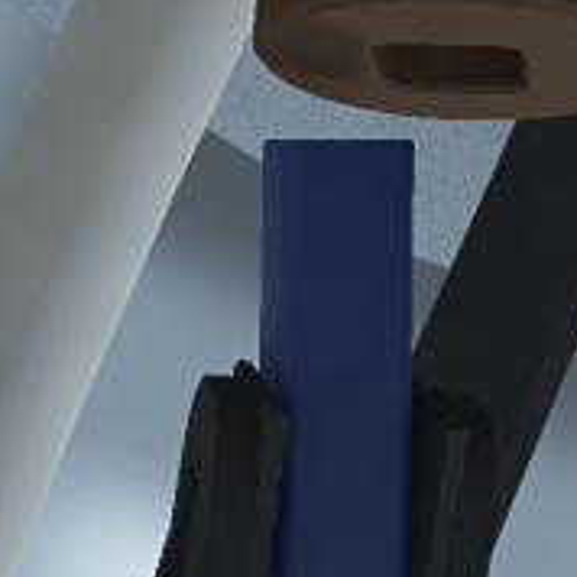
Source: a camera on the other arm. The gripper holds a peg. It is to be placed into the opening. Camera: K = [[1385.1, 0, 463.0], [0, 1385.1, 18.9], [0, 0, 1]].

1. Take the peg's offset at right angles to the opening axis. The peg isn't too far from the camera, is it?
Yes, it is.
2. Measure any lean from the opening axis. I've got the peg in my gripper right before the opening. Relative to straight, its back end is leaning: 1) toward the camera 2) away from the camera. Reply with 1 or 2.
2
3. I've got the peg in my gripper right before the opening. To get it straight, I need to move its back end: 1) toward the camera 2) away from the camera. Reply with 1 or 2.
1
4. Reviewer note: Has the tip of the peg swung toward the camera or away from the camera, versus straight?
The tip has swung 14.3° toward the camera.
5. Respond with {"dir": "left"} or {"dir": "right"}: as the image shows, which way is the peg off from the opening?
{"dir": "left"}
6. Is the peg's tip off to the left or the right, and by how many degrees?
The left, 2.8°
